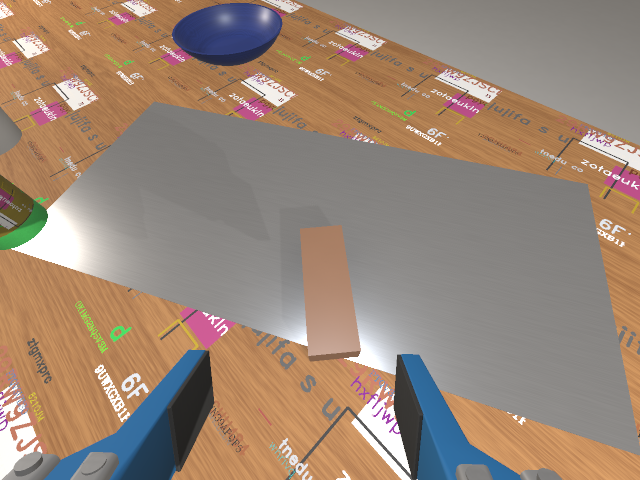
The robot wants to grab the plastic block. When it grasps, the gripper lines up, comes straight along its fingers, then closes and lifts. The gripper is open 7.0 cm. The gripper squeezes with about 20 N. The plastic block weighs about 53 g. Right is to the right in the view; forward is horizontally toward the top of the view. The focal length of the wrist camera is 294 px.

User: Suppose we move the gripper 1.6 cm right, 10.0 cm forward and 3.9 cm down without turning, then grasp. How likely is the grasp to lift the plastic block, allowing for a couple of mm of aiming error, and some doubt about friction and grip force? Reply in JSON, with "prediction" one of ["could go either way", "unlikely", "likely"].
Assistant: {"prediction": "unlikely"}
